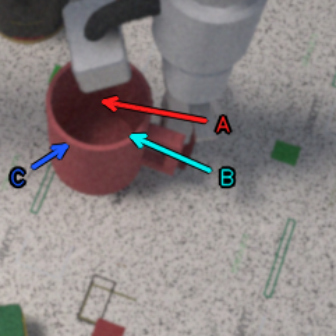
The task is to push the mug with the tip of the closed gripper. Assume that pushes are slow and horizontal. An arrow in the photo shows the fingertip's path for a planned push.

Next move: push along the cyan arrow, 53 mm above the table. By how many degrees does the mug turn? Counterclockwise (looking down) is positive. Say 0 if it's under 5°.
0
